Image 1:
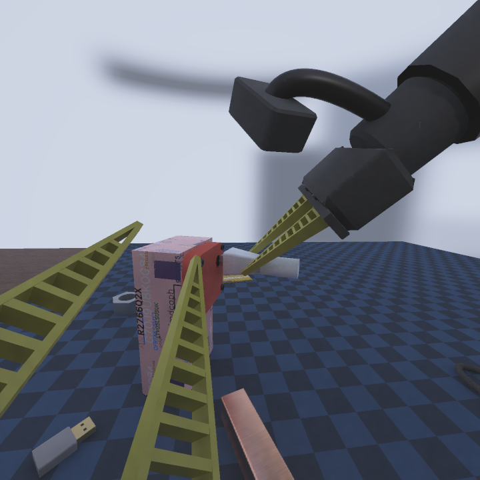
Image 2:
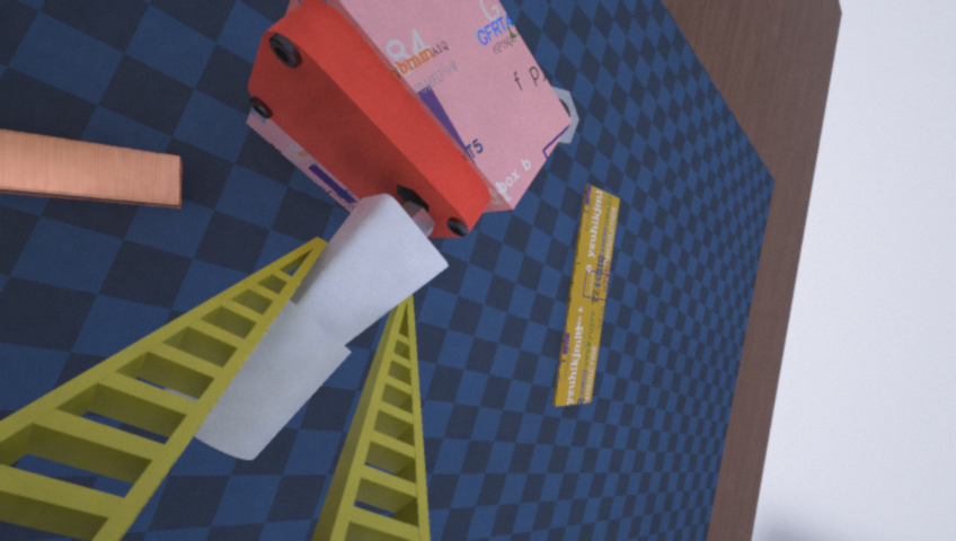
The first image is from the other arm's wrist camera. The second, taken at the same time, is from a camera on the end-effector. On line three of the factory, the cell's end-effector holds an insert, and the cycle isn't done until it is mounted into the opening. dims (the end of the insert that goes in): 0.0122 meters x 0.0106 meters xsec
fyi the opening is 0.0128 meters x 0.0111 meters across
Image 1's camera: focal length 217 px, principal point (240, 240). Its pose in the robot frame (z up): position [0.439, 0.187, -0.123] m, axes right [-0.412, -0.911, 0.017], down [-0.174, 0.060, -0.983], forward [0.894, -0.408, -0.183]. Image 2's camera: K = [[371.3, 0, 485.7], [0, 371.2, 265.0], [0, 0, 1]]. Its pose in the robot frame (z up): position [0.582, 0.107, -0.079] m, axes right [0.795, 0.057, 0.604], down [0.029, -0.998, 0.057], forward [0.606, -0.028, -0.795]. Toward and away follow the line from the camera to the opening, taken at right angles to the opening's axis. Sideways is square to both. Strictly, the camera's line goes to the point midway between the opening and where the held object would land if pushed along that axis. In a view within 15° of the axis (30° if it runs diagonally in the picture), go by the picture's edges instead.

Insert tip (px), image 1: (221, 259)
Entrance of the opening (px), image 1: (218, 261)
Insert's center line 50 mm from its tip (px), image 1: (271, 265)
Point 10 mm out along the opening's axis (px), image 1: (228, 261)
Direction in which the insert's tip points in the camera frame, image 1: [-0.95, -0.08, 0.31]
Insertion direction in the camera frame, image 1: [-0.98, -0.05, 0.20]
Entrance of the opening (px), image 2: (412, 199)
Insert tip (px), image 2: (421, 215)
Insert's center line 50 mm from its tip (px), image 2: (291, 345)
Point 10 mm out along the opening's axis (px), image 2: (392, 224)
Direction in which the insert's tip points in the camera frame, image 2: [0.59, -0.71, 0.39]
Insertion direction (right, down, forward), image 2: [0.51, -0.79, 0.33]
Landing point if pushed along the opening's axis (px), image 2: (424, 211)
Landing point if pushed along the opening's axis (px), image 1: (219, 259)
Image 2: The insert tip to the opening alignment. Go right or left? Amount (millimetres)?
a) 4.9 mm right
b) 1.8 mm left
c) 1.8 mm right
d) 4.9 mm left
d
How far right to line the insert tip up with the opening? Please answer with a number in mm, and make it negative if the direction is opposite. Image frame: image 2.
-4.9
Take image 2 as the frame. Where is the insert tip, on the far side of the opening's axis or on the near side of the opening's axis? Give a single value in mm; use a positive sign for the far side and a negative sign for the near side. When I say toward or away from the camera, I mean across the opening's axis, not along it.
+1.7
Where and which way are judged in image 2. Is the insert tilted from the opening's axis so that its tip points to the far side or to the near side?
Far side
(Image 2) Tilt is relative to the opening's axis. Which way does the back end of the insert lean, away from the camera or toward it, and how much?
Toward the camera, 2 degrees.
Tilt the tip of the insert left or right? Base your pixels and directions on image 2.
Left
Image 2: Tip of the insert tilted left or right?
Right
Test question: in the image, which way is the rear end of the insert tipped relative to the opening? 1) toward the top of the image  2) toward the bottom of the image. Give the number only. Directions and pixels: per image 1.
2
